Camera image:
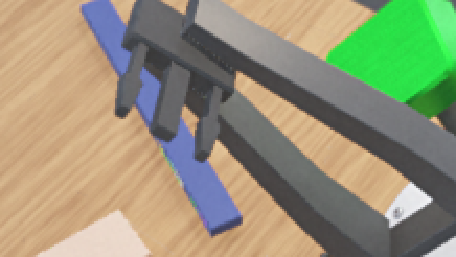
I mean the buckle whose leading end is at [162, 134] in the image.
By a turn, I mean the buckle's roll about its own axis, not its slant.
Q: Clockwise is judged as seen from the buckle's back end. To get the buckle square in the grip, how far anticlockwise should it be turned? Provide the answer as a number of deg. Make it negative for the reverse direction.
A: 8
